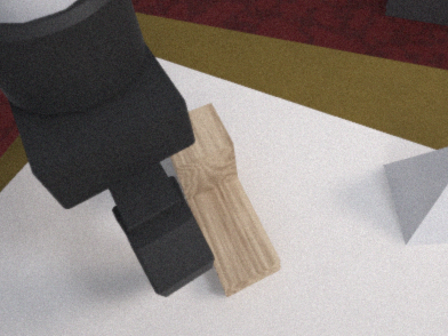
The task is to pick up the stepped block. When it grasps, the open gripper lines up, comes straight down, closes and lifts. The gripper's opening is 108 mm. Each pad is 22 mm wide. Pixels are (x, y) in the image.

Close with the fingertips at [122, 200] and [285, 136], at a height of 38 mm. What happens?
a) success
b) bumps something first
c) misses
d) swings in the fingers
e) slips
a
